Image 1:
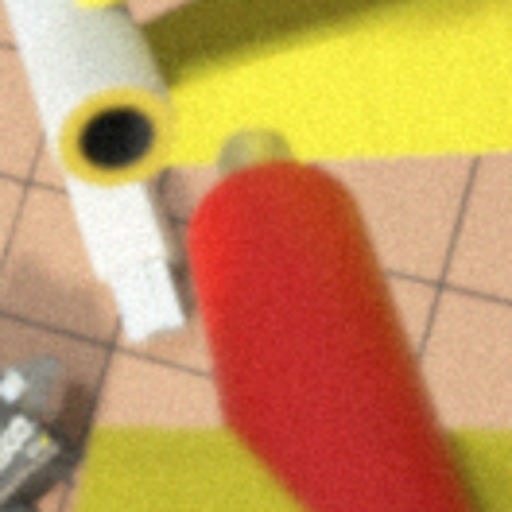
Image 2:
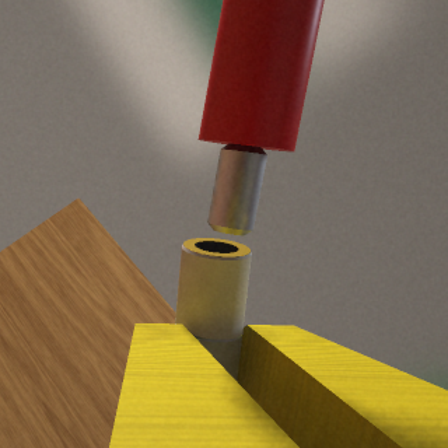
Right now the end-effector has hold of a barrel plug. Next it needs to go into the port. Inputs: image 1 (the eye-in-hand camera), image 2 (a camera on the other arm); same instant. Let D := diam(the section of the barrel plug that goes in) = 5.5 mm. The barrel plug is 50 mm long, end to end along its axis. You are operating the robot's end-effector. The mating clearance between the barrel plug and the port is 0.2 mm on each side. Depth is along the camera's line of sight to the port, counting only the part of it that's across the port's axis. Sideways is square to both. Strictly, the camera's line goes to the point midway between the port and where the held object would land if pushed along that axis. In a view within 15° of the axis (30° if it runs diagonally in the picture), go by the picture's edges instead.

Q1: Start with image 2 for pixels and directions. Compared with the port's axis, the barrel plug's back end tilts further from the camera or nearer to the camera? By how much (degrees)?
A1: Further, 8°
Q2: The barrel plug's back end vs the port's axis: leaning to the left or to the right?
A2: Right
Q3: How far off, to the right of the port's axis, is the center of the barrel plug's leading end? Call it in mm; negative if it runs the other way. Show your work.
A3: Tip at (228, 232), port at (216, 247)
Gap along the axis ≈ 4.6 mm
Pushed straight in, it lands at (225, 266)
Its miss has a component of 10.7 px to the right
Scale that way ≈ 7.91 px/mm
Offset = 10.7 / 7.91 = 1.4 mm
Final answer: 1.4
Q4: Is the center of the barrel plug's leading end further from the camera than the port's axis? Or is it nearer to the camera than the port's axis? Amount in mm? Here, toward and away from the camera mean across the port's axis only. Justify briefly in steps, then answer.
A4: Image 2: tip at (228, 232), port at (216, 247)
Image 1: tip at (253, 154), port at (116, 138)
Let g be the gap along the axis, d the offset away from image 2's camera, and s the offset to the right in image 2
s ≈ 1.4 mm
In image 2 it looks 2.0 mm out along the axis: 0.96 g + 0.27 d = 2.0
In image 1 it looks 8.6 mm across the axis (right is positive): -0.92 d + 0.38 s = 8.6
Solving: g = 4.5 mm, d = -8.8 mm
Final answer: Nearer, 8.8 mm
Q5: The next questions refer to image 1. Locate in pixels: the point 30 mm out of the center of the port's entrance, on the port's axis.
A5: (219, 413)
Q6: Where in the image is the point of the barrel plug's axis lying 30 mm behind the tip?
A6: (325, 413)
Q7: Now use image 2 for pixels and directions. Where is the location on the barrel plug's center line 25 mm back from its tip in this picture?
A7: (266, 30)
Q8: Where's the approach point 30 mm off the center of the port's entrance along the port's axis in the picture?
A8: (238, 26)
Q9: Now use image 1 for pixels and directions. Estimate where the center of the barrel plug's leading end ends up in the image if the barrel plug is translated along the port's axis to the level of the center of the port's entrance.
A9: (236, 120)
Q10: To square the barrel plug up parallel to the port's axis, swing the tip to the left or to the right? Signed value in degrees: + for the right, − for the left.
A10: -6
